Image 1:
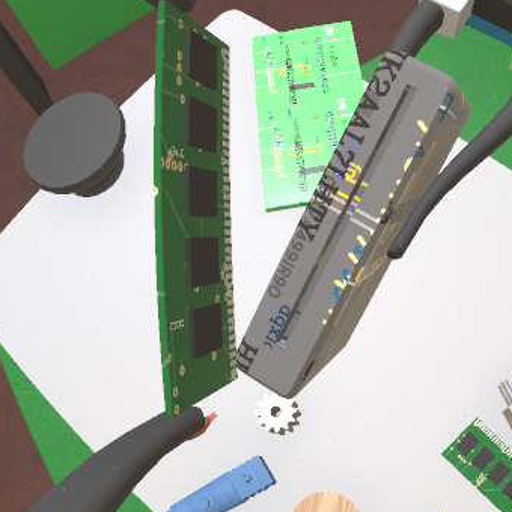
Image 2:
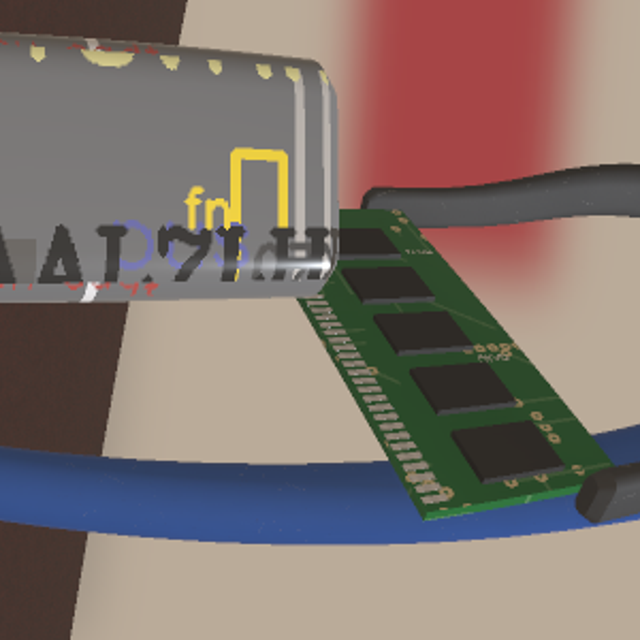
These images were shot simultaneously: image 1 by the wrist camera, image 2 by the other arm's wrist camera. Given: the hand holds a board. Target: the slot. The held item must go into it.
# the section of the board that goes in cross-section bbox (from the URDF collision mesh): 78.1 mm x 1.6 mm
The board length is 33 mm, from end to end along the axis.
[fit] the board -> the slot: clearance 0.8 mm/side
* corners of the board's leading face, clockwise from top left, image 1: (223, 54), (230, 53), (237, 371), (231, 370)
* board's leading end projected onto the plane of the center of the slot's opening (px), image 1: (271, 204)
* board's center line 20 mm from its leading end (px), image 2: (429, 326)
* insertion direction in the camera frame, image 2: [-0.93, 0.00, -0.37]
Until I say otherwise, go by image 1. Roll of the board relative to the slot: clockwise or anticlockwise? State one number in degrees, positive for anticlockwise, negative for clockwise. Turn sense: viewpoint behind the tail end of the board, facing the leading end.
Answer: 31
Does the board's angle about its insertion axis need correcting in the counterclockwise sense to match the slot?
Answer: No.
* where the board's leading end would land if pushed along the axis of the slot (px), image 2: (154, 339)
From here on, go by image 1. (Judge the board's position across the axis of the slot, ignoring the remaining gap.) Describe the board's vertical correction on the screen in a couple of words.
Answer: Move it down
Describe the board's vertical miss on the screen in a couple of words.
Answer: Too far up
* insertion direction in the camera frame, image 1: [0.24, -0.10, 0.97]
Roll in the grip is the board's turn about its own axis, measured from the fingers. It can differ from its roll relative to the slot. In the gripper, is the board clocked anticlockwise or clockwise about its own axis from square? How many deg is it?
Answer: 0°
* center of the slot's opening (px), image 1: (341, 223)
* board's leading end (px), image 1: (227, 210)
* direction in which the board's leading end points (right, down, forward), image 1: [0.17, -0.01, 0.98]
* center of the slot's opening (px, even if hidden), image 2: (166, 200)
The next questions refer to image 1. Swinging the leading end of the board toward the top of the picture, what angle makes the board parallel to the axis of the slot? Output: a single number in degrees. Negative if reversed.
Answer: 5
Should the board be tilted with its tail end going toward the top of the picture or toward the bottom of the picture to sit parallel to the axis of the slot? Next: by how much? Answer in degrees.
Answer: 5° down
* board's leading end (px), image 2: (318, 332)
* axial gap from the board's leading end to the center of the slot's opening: 26.8 mm
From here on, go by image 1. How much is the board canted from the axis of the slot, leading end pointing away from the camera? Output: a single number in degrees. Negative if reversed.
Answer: 5
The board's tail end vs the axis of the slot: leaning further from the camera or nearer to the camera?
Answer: nearer
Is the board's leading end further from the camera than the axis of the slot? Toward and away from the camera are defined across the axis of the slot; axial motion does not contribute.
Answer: yes
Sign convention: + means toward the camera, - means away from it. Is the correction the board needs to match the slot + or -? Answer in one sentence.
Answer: The correction is +.
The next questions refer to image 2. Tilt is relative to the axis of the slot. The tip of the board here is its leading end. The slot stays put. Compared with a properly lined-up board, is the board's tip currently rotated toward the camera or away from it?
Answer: The tip is rotated 7° away from the camera.
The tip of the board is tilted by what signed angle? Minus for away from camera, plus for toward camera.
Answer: -7°
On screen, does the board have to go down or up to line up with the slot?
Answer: Up
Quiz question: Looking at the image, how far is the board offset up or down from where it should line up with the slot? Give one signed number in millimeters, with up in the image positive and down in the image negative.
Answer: -19.5 mm
